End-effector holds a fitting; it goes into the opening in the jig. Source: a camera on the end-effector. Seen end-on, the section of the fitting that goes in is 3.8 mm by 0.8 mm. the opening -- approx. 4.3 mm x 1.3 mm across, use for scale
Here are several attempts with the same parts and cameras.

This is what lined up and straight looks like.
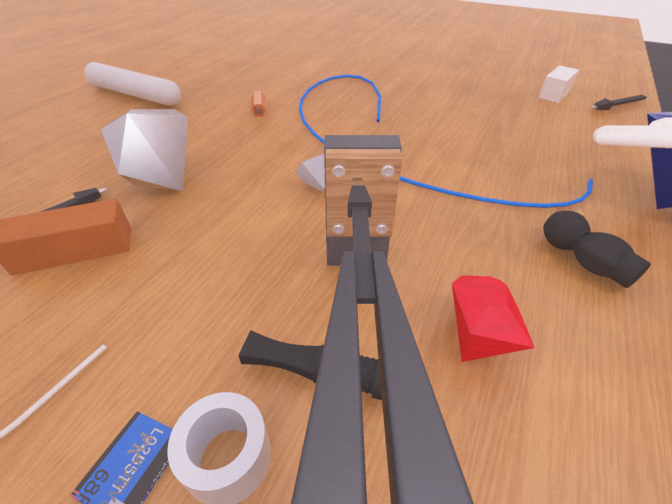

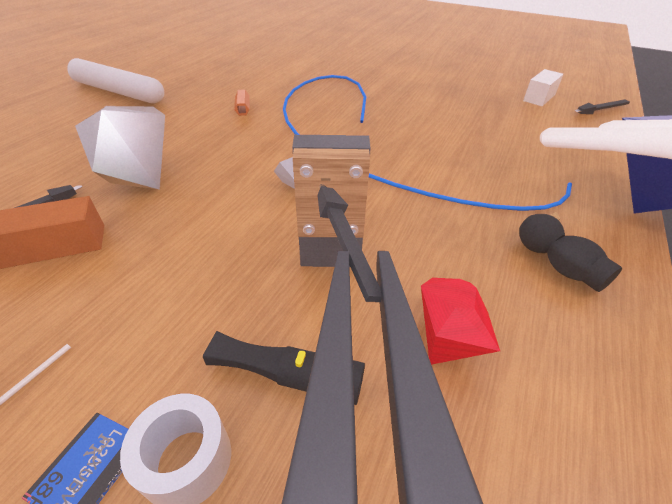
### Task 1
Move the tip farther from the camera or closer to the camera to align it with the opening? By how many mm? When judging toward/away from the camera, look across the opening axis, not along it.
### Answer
Closer, 0.6 mm
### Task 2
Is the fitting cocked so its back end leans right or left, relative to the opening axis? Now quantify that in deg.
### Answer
Right, 16°
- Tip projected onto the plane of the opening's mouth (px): (322, 180)

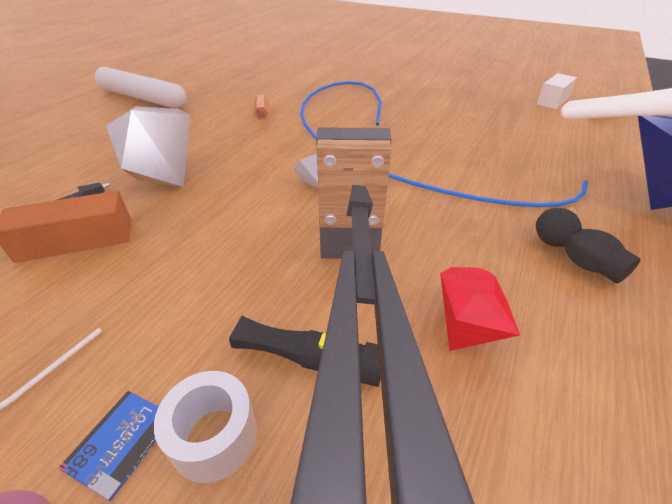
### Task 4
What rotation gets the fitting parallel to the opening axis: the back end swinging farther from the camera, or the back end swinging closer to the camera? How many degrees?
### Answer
Closer, 2°
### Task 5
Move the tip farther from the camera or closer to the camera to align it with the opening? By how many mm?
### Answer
Closer, 0.9 mm
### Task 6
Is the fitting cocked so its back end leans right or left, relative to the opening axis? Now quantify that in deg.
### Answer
Right, 1°
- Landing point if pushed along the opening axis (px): (357, 170)

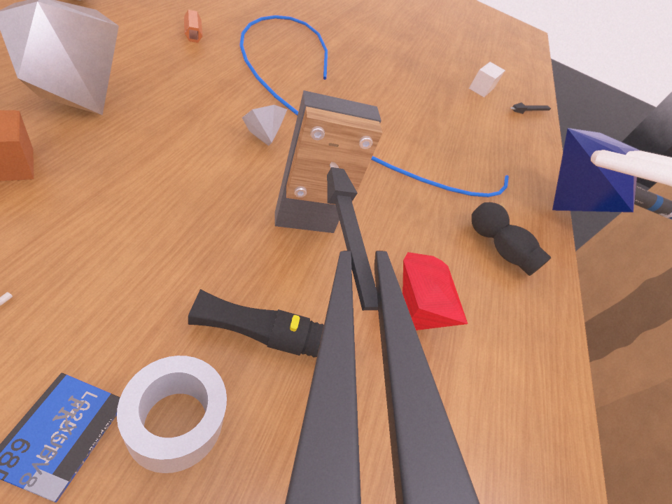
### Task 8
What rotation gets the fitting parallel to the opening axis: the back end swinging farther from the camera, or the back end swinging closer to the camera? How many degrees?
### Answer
Closer, 8°
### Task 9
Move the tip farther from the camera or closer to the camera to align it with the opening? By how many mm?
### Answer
Closer, 0.3 mm
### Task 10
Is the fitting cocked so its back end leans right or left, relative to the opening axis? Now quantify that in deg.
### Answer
Right, 5°
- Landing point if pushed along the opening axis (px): (330, 146)

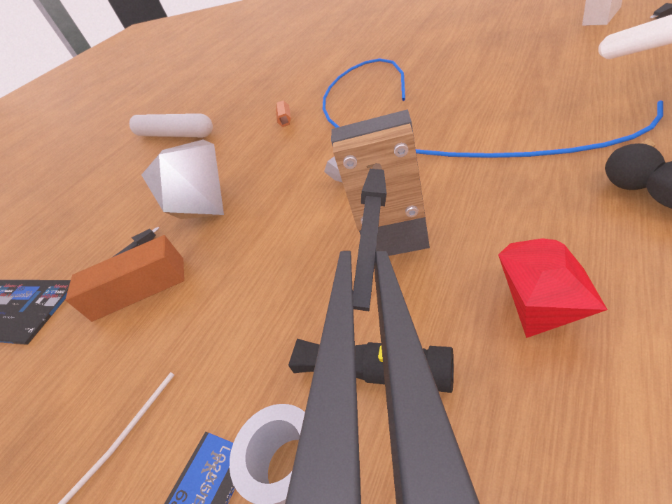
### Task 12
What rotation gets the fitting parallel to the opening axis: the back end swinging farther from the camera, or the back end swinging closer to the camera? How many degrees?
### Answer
Closer, 11°
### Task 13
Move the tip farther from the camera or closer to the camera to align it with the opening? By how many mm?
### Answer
Farther, 1.5 mm
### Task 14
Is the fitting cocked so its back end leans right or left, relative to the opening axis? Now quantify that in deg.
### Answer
Left, 11°
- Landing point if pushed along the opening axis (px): (377, 161)
